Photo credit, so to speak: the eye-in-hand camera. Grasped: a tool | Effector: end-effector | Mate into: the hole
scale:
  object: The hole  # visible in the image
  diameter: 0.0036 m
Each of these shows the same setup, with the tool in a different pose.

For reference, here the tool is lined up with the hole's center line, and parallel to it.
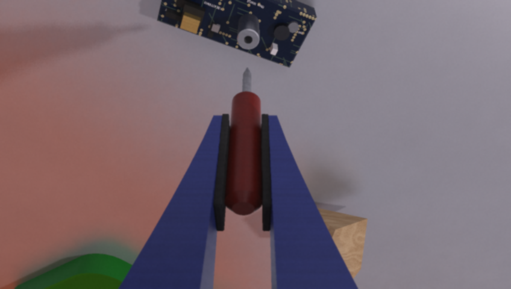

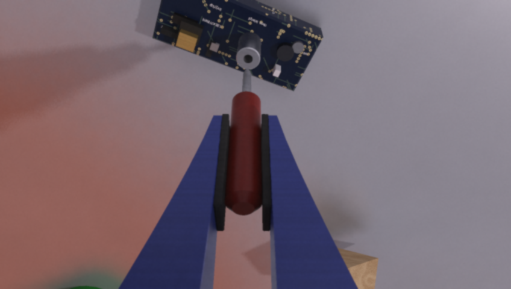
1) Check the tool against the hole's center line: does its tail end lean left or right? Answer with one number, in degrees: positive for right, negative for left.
+3
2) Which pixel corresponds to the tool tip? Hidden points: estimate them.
(247, 67)
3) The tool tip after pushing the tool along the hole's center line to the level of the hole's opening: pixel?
(248, 61)

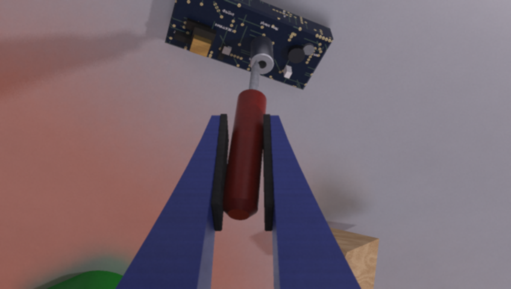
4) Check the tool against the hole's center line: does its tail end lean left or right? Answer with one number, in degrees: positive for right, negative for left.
-4
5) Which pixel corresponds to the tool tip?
(256, 60)
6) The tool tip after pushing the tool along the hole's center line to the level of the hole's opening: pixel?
(256, 50)

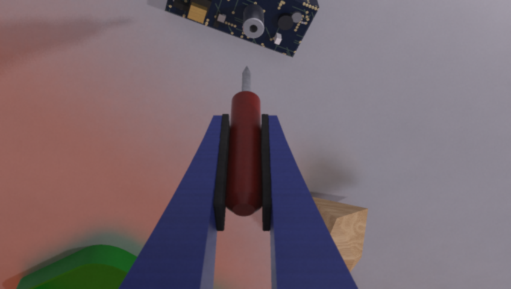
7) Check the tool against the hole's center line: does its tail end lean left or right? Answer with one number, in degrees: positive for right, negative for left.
0
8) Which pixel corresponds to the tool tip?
(246, 66)
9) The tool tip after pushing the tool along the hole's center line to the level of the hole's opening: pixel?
(247, 28)

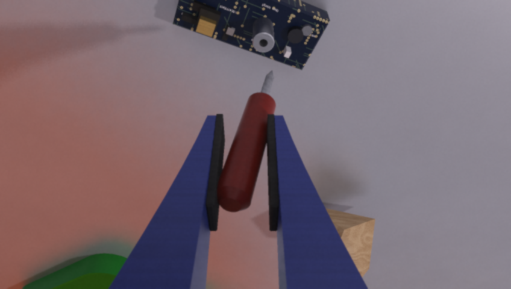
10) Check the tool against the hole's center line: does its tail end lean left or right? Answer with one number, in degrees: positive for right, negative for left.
-11
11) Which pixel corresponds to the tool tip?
(271, 70)
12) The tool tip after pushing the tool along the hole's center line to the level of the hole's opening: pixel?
(270, 40)

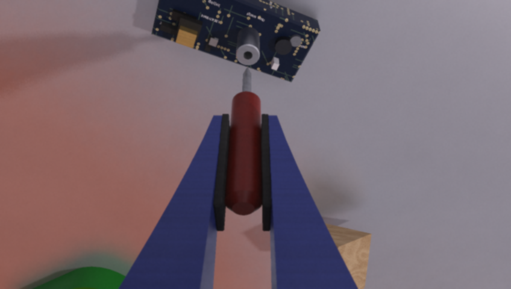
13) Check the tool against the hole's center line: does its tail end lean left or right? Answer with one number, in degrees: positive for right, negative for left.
0
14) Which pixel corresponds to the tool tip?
(247, 67)
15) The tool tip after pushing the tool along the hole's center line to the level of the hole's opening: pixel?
(247, 55)

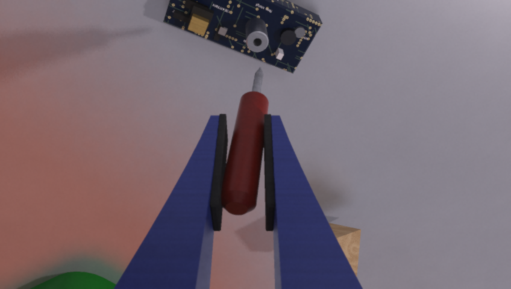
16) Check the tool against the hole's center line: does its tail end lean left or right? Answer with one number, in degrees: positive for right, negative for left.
-9
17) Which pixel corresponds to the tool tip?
(260, 67)
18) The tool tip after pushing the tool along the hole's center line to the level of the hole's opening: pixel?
(257, 42)

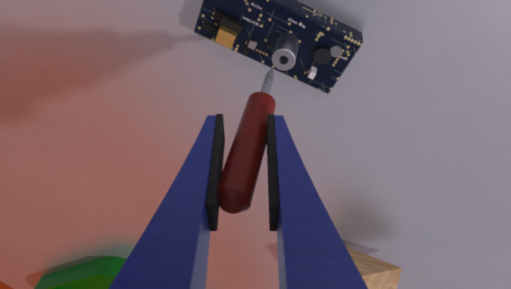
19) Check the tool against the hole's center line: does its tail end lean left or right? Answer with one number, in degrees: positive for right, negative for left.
0
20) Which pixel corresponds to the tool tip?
(272, 68)
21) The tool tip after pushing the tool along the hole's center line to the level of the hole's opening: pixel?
(274, 60)
